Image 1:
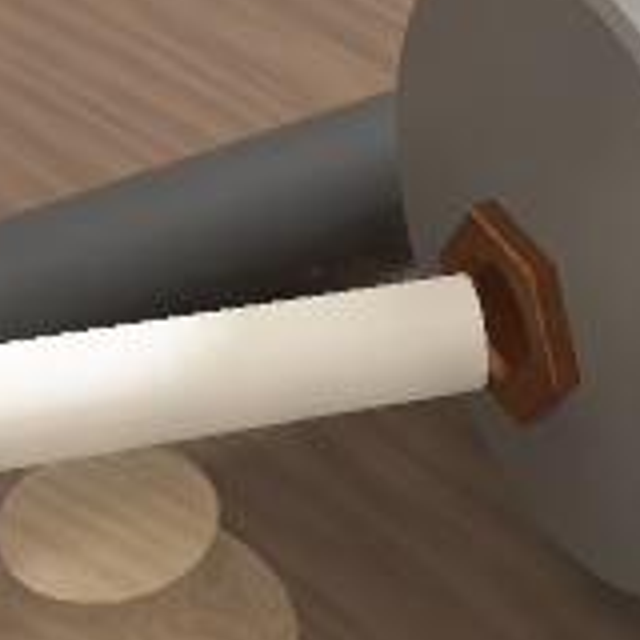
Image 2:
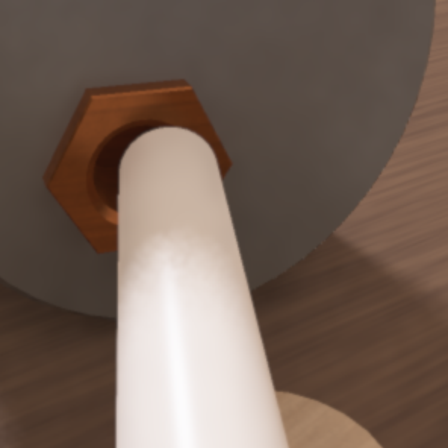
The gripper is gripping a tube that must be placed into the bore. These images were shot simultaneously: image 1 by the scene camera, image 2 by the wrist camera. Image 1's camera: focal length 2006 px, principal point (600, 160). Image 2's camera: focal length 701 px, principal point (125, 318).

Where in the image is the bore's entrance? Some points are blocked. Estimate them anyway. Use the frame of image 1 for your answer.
(494, 319)

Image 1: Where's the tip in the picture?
(471, 331)

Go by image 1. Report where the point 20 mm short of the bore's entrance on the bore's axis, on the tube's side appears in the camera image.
(378, 360)

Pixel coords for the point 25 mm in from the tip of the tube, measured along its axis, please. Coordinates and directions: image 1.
(308, 357)

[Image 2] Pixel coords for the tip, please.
(168, 174)

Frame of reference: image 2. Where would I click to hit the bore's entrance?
(142, 175)

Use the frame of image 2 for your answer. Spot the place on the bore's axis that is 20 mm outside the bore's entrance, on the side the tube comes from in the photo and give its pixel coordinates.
(174, 226)

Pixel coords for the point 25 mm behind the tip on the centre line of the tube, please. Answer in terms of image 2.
(176, 246)

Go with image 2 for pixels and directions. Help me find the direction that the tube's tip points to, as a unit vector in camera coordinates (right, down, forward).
[0.00, -0.60, 0.80]

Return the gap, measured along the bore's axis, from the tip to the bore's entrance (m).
0.0059

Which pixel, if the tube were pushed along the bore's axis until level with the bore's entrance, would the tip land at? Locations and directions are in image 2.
(158, 161)

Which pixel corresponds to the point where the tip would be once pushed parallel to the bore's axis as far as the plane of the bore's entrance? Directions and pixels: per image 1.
(505, 319)

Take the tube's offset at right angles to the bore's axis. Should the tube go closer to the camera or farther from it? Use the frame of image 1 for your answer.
Farther

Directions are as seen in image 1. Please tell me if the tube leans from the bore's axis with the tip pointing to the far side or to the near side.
Near side

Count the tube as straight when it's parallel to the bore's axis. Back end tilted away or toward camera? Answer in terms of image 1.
away

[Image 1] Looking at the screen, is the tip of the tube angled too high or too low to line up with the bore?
Too low
